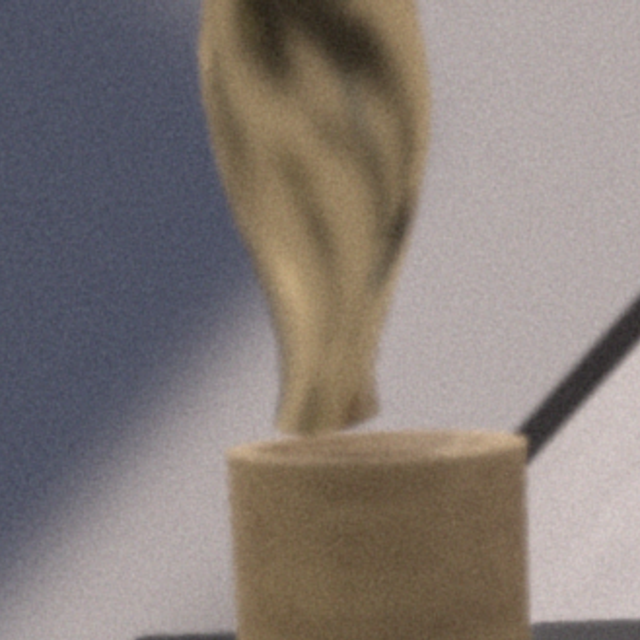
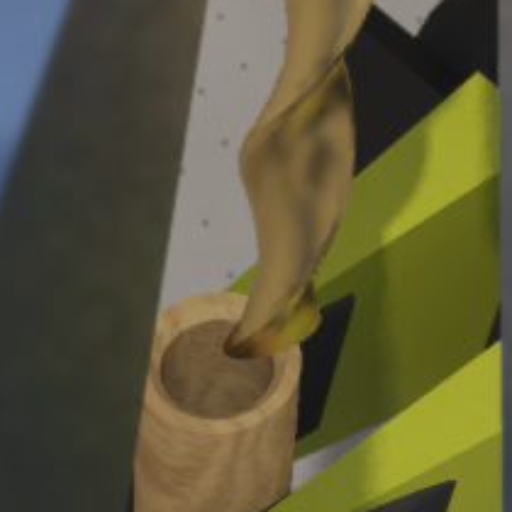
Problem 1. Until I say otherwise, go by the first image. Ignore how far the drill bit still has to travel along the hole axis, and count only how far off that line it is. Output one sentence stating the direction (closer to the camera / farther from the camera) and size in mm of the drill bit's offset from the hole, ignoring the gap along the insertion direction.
The drill bit is 4.0 mm closer to the camera.
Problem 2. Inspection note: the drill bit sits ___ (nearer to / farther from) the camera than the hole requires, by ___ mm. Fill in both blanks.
Nearer to, 4.0 mm
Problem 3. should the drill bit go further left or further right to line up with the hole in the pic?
further right
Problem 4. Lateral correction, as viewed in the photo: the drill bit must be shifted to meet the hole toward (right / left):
Right
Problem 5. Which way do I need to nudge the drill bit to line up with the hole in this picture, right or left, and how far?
Right, 2.0 mm
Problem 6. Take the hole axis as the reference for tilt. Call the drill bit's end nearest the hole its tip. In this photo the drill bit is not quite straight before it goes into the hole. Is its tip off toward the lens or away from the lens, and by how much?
Away from the lens, 5°
